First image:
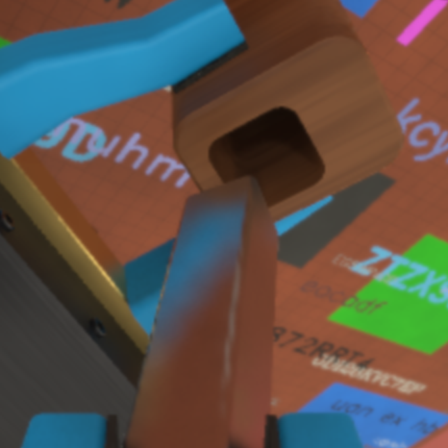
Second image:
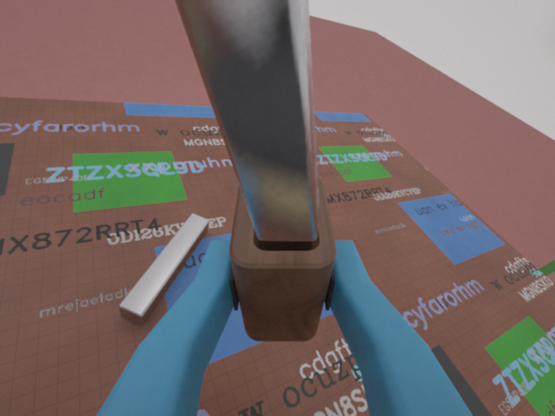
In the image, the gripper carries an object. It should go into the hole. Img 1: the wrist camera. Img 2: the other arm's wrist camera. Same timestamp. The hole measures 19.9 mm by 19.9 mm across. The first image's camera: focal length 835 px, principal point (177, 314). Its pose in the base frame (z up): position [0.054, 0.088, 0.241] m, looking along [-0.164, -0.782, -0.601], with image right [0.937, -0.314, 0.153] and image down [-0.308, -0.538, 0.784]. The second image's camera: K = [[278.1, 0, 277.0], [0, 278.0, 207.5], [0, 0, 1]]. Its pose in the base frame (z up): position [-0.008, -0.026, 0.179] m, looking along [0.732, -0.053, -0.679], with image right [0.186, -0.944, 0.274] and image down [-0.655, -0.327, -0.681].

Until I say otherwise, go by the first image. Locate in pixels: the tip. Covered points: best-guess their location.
(232, 217)
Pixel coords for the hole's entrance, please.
(266, 162)
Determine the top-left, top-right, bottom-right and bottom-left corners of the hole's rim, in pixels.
(200, 147), (289, 99), (331, 176), (246, 219)
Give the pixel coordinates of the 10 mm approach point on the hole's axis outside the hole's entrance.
(272, 186)
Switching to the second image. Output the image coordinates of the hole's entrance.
(286, 224)
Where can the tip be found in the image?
(289, 218)
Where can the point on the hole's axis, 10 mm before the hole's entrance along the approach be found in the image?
(286, 201)
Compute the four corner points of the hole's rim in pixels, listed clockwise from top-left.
(256, 203), (314, 203), (321, 250), (252, 250)
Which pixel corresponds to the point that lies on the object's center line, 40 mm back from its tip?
(258, 51)
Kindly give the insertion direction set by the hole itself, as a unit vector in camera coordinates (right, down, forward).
[0.00, 0.71, 0.70]
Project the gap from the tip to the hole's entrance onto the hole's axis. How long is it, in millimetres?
12.9 mm
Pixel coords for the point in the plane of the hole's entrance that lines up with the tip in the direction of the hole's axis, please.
(287, 248)
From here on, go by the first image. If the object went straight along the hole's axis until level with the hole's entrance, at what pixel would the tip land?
(227, 184)
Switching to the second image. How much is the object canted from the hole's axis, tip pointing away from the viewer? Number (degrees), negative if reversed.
5
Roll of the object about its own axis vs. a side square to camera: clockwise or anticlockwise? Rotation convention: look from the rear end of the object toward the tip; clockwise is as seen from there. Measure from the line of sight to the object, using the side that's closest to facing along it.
Clockwise
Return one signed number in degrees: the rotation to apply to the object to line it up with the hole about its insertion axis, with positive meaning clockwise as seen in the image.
-7
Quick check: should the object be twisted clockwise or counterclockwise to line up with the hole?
counterclockwise
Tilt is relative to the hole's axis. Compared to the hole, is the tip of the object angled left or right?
Right.
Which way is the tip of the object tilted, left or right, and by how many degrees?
Right, 8 degrees
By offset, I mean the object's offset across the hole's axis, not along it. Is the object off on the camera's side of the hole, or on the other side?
the camera's side
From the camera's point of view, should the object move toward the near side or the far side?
Toward the far side.
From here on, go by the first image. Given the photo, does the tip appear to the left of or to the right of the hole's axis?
Left
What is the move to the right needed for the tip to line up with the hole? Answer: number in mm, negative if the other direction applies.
8.7
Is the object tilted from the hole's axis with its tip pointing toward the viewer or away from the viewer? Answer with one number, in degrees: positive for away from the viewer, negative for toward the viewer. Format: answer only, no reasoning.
6
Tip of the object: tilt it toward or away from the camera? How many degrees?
Toward, 6°
